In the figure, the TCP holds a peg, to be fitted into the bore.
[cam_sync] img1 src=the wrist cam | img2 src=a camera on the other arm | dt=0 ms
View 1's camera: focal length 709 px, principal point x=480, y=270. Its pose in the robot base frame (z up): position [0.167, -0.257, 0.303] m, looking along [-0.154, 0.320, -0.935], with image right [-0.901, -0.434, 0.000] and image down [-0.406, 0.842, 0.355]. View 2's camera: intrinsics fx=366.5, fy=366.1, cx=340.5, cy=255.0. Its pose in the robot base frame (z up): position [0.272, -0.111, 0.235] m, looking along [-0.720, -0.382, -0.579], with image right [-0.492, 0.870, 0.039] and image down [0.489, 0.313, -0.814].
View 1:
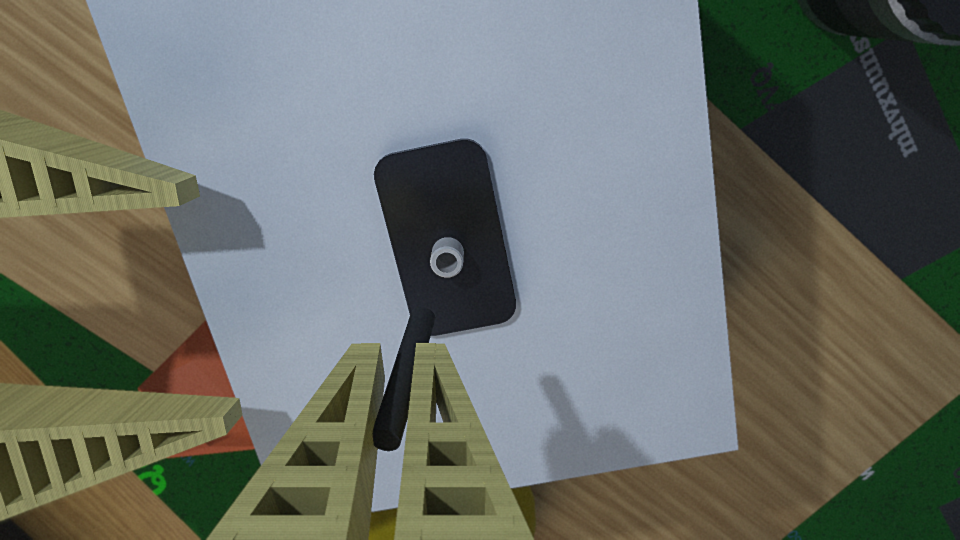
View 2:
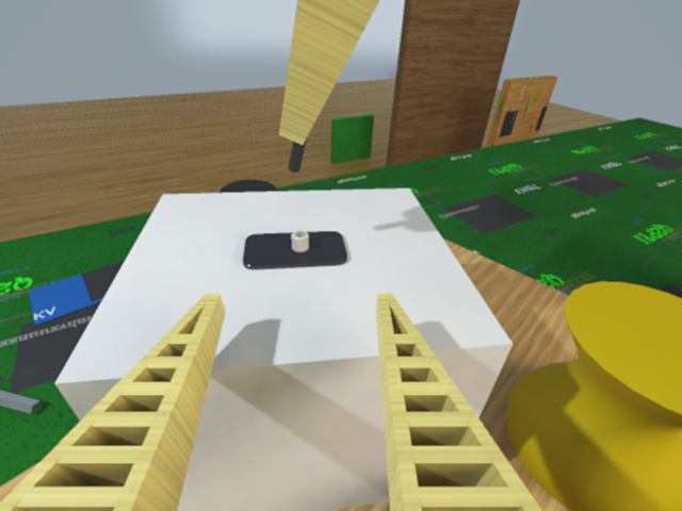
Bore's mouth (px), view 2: x=299, y=234

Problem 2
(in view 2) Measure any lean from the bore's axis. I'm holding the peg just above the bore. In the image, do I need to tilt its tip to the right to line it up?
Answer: Yes
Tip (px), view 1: x=422, y=316
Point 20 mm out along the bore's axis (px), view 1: x=442, y=294
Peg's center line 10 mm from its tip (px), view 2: x=298, y=147

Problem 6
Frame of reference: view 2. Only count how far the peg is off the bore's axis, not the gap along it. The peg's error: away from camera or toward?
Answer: Toward the camera.

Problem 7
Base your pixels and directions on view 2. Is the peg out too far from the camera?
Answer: No

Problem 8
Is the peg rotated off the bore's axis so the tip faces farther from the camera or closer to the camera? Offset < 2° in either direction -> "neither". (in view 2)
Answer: Farther

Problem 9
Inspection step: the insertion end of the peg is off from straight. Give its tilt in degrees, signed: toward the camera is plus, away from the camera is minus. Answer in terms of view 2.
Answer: -10°
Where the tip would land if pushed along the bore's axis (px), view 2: x=296, y=237
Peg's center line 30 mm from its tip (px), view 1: x=388, y=429
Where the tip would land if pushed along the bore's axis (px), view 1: x=433, y=258
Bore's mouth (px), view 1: x=446, y=262
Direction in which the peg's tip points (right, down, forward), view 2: [-0.27, 0.70, 0.67]
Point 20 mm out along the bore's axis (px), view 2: x=298, y=196
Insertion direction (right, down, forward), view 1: [0.00, -0.36, 0.93]
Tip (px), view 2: x=293, y=169
